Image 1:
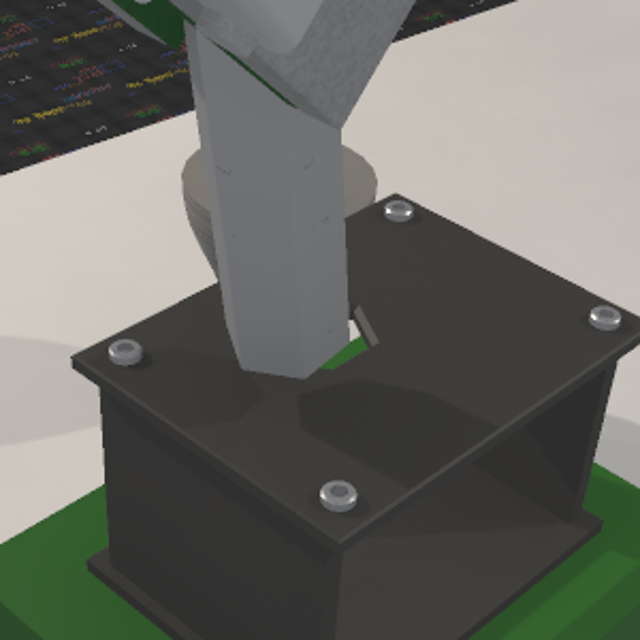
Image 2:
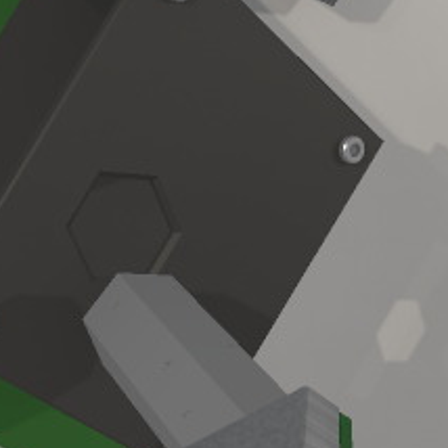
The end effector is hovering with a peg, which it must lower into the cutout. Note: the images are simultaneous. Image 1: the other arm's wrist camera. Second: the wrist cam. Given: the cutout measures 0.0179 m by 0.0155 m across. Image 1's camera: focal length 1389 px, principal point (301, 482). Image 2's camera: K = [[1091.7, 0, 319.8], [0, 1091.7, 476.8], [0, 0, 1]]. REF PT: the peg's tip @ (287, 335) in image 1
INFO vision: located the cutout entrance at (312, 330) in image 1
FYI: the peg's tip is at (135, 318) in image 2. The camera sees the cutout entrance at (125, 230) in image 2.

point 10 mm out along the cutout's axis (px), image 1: (316, 272)
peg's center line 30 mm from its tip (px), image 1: (271, 164)
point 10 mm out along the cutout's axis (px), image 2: (154, 239)
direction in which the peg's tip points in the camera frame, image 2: [-0.48, -0.53, 0.70]
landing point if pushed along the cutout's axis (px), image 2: (115, 309)
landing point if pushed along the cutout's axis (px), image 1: (285, 378)
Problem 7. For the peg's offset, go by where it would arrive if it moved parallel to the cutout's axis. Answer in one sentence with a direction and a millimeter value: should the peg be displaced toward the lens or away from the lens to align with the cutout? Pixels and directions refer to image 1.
It should be displaced 12 mm away from the lens.
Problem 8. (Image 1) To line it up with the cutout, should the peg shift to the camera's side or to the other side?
the other side
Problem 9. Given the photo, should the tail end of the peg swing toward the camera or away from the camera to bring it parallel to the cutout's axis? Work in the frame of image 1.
away
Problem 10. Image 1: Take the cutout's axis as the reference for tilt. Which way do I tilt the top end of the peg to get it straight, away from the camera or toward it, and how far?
Away from the camera, 12 degrees
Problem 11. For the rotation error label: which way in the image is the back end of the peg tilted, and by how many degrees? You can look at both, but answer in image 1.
Left, 5°
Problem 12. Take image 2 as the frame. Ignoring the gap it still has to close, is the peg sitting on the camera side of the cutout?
No
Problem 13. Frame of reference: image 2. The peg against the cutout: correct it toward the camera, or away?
toward the camera
